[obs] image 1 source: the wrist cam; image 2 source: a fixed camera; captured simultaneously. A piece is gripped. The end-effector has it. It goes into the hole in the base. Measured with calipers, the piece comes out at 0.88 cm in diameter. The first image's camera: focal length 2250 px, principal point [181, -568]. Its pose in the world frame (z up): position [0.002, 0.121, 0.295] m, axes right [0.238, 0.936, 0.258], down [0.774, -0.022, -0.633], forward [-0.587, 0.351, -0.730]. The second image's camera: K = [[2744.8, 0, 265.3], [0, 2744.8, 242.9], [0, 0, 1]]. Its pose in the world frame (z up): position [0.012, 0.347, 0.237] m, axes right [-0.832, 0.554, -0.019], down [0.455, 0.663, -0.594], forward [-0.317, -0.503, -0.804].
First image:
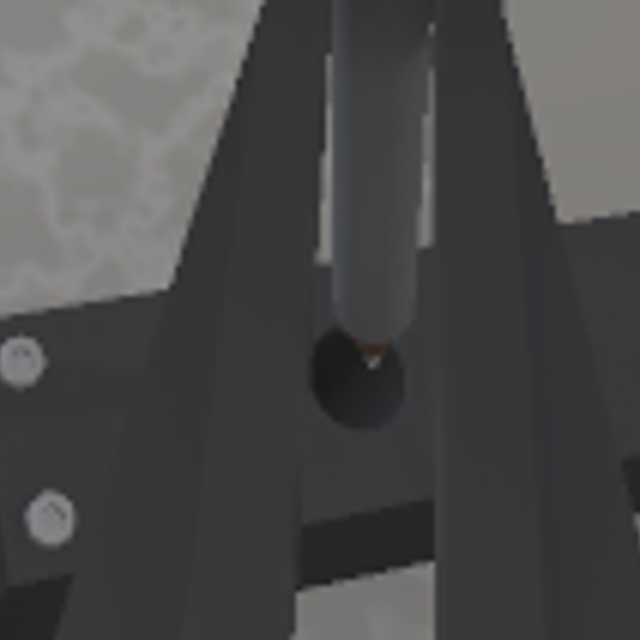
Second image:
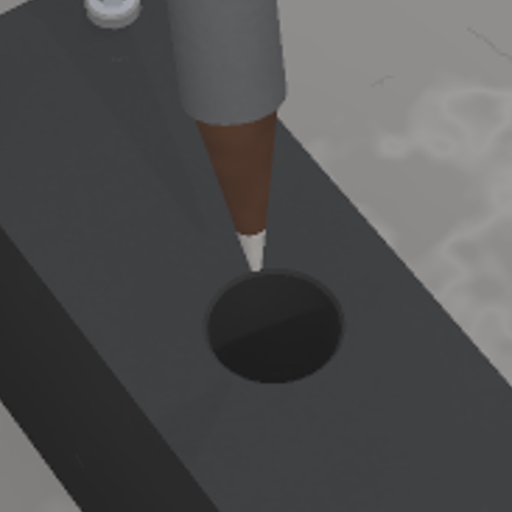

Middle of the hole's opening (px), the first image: [358, 376]
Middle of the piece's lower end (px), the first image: [372, 363]
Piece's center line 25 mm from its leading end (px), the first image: [374, 277]
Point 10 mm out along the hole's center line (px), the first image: [386, 347]
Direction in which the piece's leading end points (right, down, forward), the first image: [0.05, 0.67, 0.74]
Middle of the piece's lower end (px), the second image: [256, 268]
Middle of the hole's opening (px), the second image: [274, 325]
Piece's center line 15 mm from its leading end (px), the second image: [237, 124]
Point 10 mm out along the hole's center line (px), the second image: [272, 258]
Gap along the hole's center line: 7.8 mm
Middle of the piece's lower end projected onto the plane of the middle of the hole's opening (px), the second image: [258, 320]
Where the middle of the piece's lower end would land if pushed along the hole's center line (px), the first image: [350, 385]
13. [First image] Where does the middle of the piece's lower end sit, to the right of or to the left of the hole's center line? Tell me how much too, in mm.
Left, 1.1 mm
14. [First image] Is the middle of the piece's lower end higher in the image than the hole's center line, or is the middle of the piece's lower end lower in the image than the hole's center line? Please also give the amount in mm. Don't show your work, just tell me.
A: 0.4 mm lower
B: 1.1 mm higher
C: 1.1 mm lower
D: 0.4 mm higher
C
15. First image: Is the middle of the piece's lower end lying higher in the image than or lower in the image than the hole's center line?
Lower
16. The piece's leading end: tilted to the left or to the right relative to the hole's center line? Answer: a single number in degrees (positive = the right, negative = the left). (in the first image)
18
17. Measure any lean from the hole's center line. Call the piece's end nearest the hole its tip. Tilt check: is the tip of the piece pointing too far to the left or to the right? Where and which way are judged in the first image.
right
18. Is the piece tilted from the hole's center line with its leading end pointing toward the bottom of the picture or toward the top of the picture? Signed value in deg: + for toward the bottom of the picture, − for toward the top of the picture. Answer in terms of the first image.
1
